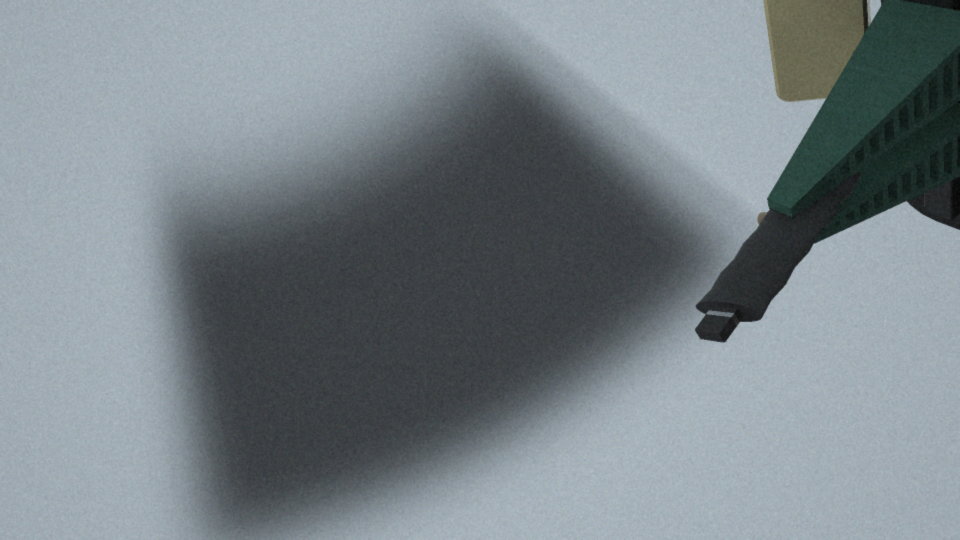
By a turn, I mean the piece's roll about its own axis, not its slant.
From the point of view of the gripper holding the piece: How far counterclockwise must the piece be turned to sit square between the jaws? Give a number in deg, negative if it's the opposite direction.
18

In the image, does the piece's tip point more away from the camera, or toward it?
toward

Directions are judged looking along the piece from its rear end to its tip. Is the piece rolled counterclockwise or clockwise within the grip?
clockwise
